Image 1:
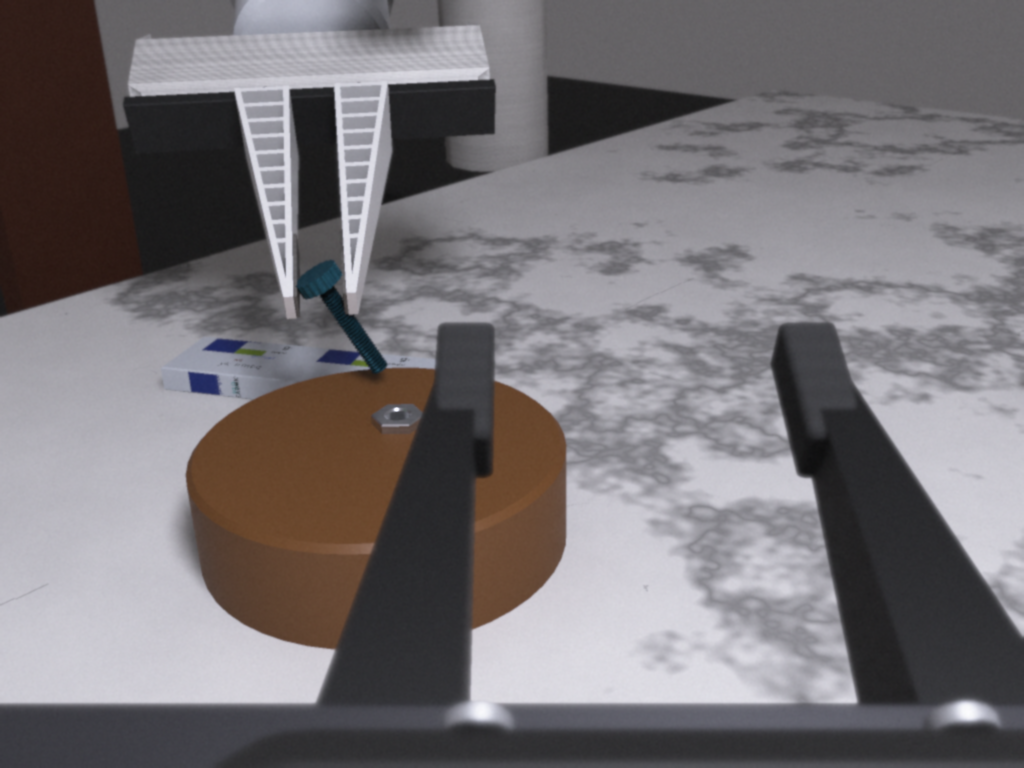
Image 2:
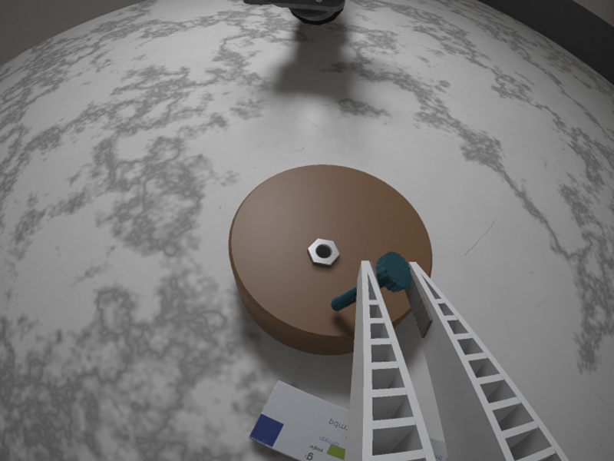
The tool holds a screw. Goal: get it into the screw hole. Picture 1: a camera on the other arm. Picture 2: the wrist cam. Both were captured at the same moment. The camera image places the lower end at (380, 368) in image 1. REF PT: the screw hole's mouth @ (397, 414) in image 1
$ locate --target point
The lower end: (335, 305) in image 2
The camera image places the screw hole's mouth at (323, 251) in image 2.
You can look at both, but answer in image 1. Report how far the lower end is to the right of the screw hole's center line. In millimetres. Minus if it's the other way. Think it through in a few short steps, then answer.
Lower end at (380, 368), screw hole at (397, 414)
Gap along the axis ≈ 2.4 mm
Pushed straight in, it lands at (381, 375)
Its miss has a component of 13.8 px to the left
Scale that way ≈ 3.22 px/mm
Offset = 13.8 / 3.22 = 4.3 mm
Final answer: -4.3
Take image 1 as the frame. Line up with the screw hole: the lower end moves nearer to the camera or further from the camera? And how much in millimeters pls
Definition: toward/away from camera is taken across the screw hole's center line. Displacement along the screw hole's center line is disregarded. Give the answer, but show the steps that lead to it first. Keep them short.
Image 1: lower end at (380, 368), screw hole at (397, 414)
Image 2: lower end at (335, 305), screw hole at (323, 251)
Let g be the gap along the axis, d the offset away from image 1's camera, and s the offset to the right in image 1
s ≈ -4.3 mm
In image 1 it looks 15.1 mm out along the axis: 0.89 g + 0.45 d = 15.1
In image 2 it looks -21.9 mm out along the axis: 0.53 g - 0.83 d - 0.18 s = -21.9
Solving: g = 2.4 mm, d = 28.8 mm
Final answer: nearer, 28.8 mm
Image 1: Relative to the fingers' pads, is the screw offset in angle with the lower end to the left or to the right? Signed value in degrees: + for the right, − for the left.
28
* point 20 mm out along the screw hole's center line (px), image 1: (393, 353)
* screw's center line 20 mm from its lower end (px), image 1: (346, 320)
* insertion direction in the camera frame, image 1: [0.02, 0.90, 0.43]
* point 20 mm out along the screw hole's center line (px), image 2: (329, 227)
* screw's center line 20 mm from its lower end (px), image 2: (365, 288)
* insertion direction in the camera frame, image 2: [-0.07, 0.57, 0.82]
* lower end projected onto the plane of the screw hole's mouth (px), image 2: (334, 307)
